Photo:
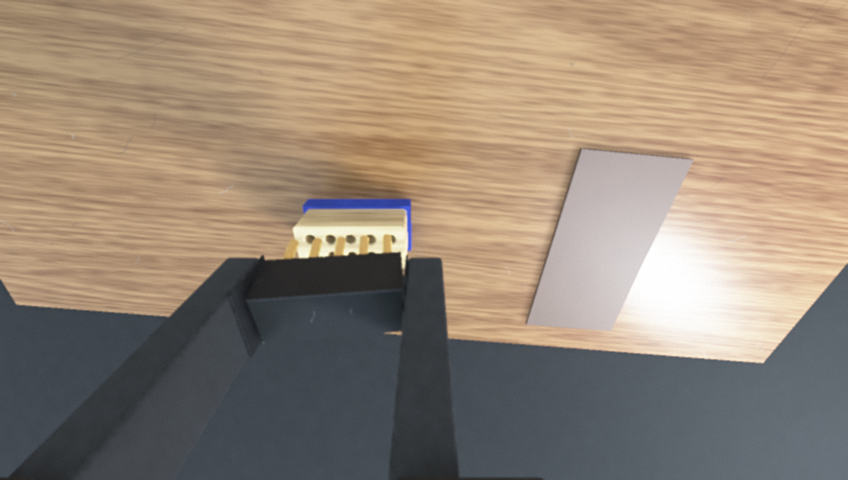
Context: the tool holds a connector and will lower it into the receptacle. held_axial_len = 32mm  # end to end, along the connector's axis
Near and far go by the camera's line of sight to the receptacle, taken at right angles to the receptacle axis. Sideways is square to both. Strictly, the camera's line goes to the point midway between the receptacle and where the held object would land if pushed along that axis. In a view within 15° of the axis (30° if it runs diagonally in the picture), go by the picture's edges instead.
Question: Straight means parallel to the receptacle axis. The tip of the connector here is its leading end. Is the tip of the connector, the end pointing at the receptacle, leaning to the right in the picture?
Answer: No
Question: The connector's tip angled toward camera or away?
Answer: toward
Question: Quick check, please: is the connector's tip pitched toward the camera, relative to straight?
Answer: Yes
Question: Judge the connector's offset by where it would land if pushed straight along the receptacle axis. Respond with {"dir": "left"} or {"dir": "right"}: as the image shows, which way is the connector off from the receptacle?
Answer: {"dir": "left"}
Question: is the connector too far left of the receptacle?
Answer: yes
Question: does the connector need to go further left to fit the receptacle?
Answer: no
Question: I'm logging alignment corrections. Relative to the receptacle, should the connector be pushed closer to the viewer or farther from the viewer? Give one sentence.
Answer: It should be pushed farther from the viewer.
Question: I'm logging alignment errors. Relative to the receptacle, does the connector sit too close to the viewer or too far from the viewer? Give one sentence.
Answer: It sits too close to the viewer.
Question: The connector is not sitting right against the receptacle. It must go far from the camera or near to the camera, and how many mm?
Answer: Far from the camera, by 7.1 mm.
